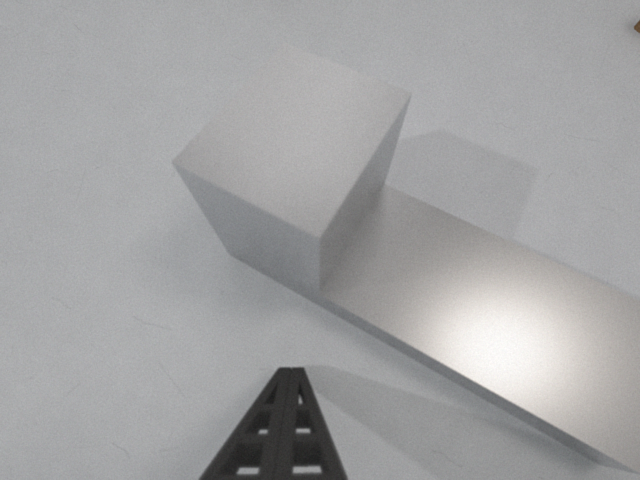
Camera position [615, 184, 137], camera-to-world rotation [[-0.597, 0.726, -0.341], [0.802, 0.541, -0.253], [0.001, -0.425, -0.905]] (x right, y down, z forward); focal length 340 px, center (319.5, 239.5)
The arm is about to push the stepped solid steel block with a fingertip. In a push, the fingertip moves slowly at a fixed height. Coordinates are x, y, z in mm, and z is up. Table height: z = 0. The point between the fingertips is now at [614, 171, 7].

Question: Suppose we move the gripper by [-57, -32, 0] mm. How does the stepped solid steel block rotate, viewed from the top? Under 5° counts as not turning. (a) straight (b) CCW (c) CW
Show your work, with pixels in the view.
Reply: The push goes from [291, 372] to [316, 215].
In the view, it goes mostly up.
The center of mass is at [374, 237]. Projected to the push's height, it's at [368, 254].
The push's line passes left of the center of mass.
Pushing up, left of the center of mass, turns it clockwise.
Answer: c
